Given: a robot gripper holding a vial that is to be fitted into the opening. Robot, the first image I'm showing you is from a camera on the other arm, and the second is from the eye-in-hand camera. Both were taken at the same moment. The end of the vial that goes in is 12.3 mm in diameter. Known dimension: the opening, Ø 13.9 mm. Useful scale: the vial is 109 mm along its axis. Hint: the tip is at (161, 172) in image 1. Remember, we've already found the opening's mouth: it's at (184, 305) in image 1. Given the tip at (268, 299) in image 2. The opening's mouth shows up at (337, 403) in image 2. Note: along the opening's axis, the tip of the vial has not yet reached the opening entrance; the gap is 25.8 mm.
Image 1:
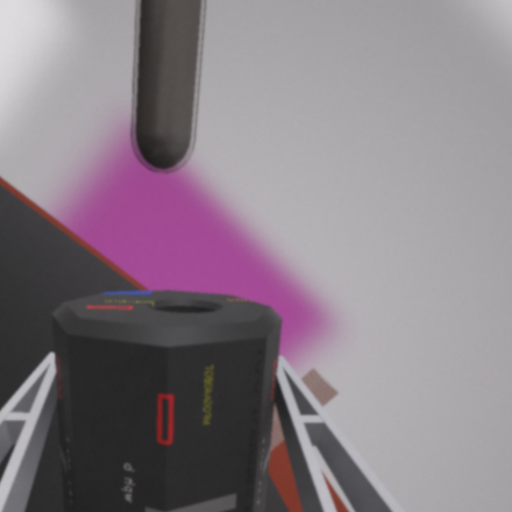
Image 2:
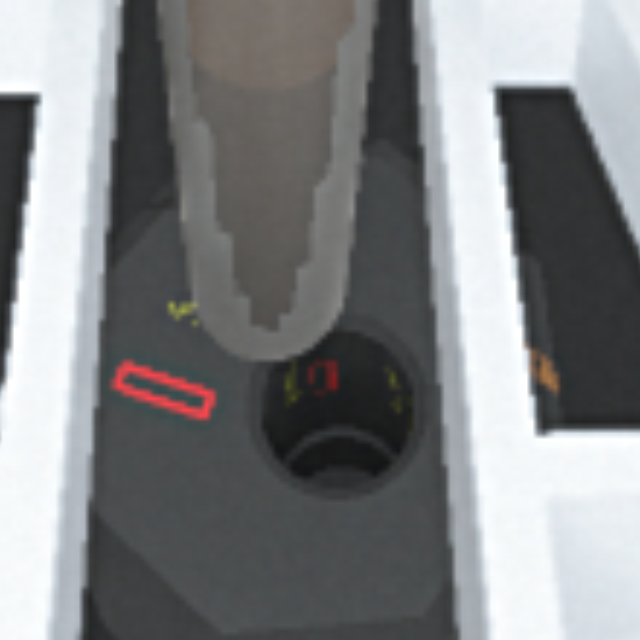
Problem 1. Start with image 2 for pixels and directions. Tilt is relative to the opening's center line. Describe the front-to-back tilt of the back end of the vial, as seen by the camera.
Leaning toward the camera
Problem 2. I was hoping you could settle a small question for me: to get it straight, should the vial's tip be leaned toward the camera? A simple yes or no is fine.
Yes
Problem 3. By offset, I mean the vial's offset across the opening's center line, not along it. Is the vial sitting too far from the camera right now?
Yes
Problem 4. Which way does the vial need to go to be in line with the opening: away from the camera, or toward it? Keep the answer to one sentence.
It needs to go toward the camera.
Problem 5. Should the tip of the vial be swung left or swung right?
It should be swung right.
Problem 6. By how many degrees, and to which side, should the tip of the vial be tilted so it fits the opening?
1.9° to the right
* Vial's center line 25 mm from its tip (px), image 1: (170, 18)
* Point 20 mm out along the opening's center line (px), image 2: (334, 332)
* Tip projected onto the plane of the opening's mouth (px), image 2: (279, 394)
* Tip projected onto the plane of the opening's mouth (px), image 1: (160, 305)
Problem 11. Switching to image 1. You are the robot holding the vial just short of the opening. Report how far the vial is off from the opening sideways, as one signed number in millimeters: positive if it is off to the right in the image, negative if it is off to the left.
-5.2 mm
